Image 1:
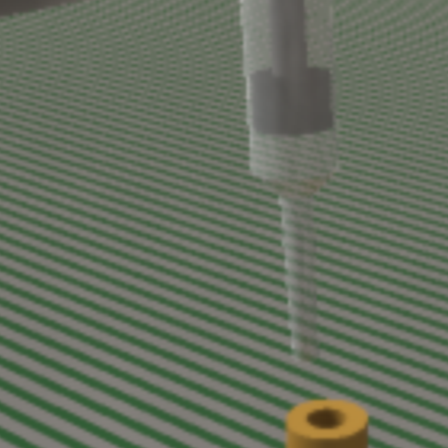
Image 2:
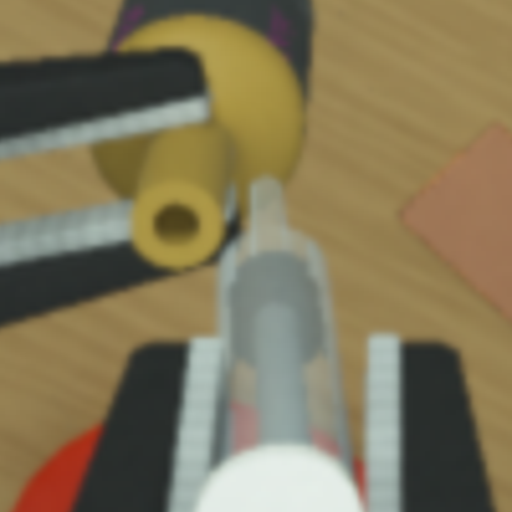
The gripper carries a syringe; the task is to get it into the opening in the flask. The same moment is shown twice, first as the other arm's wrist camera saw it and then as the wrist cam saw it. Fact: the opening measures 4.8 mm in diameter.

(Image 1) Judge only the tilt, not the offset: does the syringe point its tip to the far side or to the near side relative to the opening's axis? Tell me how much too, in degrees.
4.4° to the near side
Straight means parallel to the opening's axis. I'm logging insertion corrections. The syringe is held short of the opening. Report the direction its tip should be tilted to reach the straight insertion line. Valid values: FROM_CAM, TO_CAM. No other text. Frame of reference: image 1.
FROM_CAM
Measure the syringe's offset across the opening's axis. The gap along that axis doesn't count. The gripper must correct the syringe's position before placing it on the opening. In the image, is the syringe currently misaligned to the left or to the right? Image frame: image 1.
To the left
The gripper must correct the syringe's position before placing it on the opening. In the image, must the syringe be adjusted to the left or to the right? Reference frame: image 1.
To the right
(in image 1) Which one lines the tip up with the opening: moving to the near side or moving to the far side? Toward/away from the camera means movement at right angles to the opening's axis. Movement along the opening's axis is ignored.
near side
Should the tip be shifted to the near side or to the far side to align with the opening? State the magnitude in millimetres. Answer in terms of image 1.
10 mm to the near side
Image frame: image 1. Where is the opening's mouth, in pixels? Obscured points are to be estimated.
(326, 418)
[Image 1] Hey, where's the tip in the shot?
(305, 356)
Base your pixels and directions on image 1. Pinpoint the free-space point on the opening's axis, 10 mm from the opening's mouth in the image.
(325, 341)
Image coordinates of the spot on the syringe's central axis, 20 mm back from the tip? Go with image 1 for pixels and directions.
(296, 197)
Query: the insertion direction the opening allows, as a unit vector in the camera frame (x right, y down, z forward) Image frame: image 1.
[0.00, 0.89, 0.46]
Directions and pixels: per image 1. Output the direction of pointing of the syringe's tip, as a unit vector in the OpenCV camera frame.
[0.03, 0.92, 0.40]
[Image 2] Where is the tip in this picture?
(266, 191)
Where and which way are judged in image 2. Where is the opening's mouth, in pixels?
(176, 225)
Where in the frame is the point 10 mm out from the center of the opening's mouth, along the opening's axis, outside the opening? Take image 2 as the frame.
(168, 264)
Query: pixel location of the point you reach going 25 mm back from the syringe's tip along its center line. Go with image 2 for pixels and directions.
(273, 284)
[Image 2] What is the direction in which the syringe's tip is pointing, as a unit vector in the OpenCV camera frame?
[-0.11, -0.30, 0.95]
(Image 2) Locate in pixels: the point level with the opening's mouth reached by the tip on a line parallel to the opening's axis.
(267, 180)
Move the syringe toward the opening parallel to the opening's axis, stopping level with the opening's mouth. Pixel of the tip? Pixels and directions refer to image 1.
(306, 378)
